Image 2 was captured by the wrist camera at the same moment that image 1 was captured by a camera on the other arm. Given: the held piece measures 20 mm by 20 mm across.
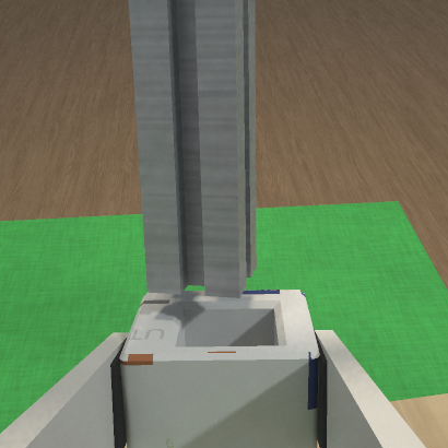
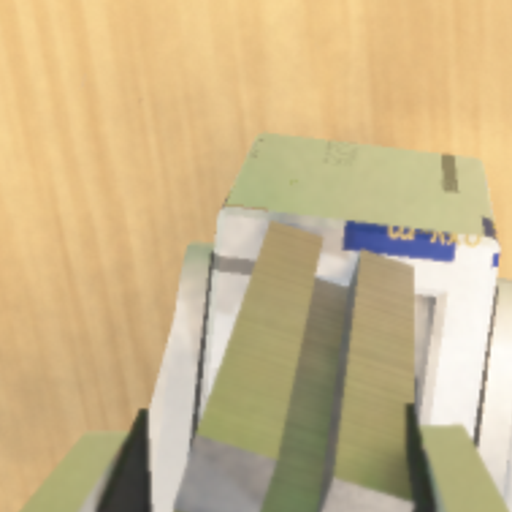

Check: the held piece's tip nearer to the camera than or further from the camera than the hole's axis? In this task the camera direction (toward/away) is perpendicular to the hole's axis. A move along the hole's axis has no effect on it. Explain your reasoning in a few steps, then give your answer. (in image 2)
Image 2: tip at [319, 311], hole at [352, 361]
Image 1: tip at [204, 279], hole at [227, 321]
Let g be the gap along the axis, d the offset away from image 2's camera, and s the offset to the right in image 2
s ≈ -5.4 mm
In image 2 it looks -6.2 mm out along the axis: 0.34 g + 0.94 d + 0.03 s = -6.2
In image 1 it looks 9.7 mm out along the axis: 0.91 g - 0.41 d - 0.02 s = 9.7
Solving: g = 6.6 mm, d = -8.8 mm
=> Nearer

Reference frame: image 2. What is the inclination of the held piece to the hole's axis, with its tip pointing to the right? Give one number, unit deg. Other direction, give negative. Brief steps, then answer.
Tip at [319, 311]
50 mm back along its center line: [292, 459]
If it were straight, that would be at [292, 459]
The difference has a component of 0.0 px to the right
At about 9.65 px/mm, that's 0.0 / 9.65 = 0.0 mm
Its rear end leans asin(0.0 / 50) = 0° that way
=> 0

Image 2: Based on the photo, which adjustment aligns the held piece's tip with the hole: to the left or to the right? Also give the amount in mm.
5.4 mm right

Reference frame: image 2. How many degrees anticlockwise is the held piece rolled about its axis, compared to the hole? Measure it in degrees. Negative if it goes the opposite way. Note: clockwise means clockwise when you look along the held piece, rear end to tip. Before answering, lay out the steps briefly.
Across its tip, its midline runs from [248, 288] to [390, 334]
Matched to the hole, that would run from [245, 302] to [393, 320]
So it's rolled about 11° clockwise
=> -11

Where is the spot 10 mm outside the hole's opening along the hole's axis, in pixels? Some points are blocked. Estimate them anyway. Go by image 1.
[226, 278]

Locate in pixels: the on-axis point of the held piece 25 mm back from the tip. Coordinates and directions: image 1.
[201, 168]

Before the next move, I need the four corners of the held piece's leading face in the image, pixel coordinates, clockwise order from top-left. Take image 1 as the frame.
[175, 262], [256, 266], [239, 298], [147, 292]

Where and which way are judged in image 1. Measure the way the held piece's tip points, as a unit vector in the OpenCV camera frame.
[0.01, 0.95, 0.32]

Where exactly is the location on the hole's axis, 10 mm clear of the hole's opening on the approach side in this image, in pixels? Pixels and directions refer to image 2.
[349, 387]

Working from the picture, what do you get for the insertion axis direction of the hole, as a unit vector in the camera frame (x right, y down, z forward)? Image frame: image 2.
[0.05, -0.27, 0.96]

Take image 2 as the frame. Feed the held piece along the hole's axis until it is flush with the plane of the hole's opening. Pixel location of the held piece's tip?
[322, 297]

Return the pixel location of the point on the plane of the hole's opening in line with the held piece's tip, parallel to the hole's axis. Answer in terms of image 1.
[205, 306]
